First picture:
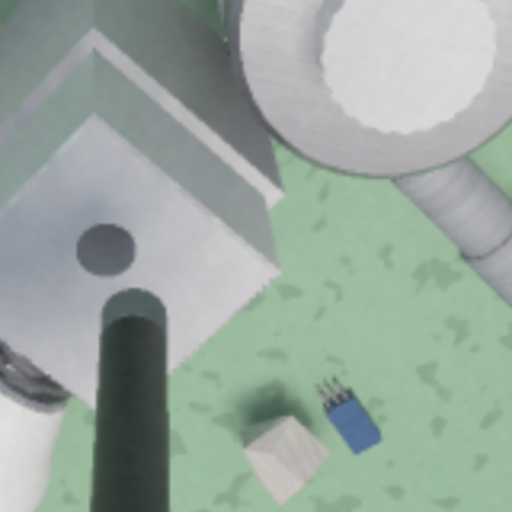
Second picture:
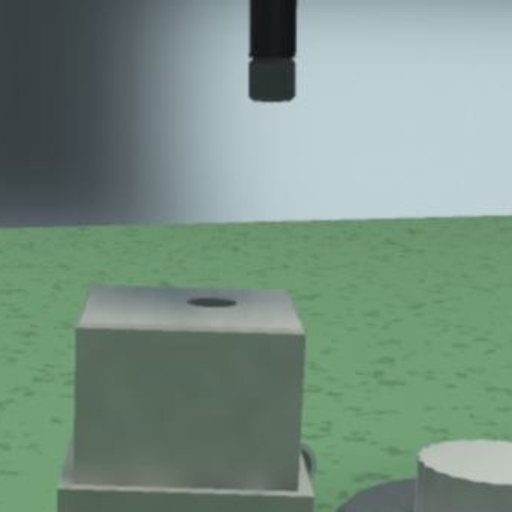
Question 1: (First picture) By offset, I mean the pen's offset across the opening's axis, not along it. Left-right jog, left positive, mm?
4.2 mm
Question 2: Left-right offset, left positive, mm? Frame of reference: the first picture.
-4.2 mm
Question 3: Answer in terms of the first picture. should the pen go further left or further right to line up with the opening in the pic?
further left
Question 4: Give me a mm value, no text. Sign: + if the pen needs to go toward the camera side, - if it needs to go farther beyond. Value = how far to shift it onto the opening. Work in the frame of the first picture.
-11.1
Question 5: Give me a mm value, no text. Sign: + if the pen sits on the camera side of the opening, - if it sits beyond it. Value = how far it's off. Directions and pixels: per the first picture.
11.1
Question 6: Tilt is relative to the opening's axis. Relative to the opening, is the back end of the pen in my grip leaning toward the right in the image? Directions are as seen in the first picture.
No
